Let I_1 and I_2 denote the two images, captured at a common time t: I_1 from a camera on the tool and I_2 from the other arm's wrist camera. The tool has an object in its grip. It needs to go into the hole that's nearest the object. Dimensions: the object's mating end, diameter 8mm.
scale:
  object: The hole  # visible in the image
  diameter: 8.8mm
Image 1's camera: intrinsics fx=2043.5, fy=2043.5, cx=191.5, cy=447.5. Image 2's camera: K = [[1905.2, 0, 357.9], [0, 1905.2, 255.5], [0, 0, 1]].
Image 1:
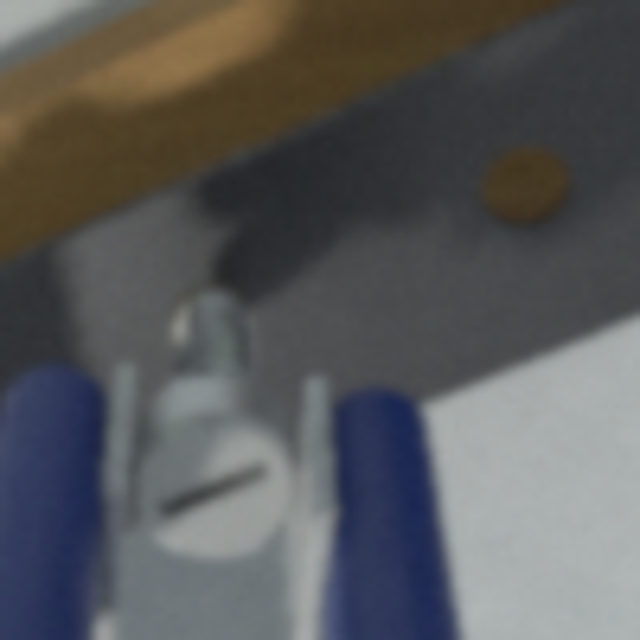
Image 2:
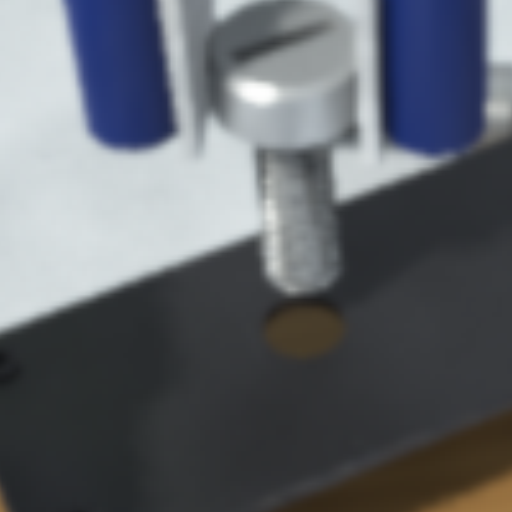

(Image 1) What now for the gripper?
Move the object 3.2 mm away from the camera. Then guide it straight in.
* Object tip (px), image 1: [216, 323]
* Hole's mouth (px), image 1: [215, 323]
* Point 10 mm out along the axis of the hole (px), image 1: [214, 372]
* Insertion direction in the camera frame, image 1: [0.02, -0.53, 0.85]
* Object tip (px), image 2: [302, 266]
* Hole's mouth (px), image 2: [304, 325]
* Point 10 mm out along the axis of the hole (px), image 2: [298, 260]
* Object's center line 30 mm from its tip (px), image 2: [284, 45]
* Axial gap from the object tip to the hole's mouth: 5.8 mm
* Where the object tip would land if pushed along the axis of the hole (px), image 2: [305, 303]
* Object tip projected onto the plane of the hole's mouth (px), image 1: [216, 296]
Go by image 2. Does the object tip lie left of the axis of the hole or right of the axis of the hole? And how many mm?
Right, 0.4 mm
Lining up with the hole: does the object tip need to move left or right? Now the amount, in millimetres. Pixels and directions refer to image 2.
Left, 0.4 mm
